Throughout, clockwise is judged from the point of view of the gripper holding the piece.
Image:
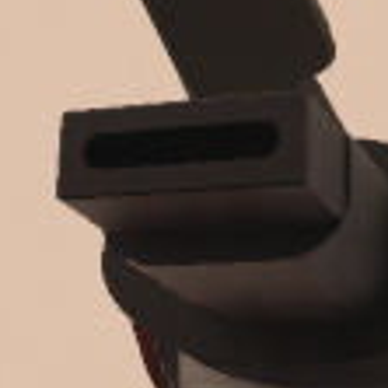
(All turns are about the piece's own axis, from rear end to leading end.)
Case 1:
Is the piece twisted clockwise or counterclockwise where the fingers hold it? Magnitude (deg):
counterclockwise, 21°
